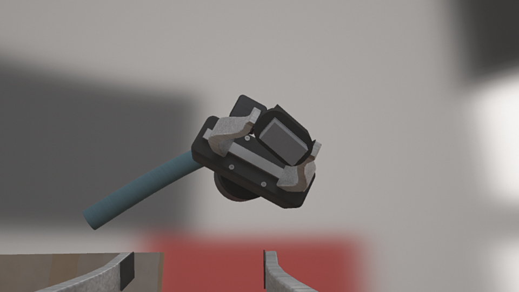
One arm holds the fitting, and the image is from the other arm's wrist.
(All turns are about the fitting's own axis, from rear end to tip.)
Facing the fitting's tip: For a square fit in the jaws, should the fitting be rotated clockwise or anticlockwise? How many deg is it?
Anticlockwise, 12°
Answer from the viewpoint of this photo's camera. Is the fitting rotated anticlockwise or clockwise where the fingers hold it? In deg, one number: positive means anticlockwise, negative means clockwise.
-12
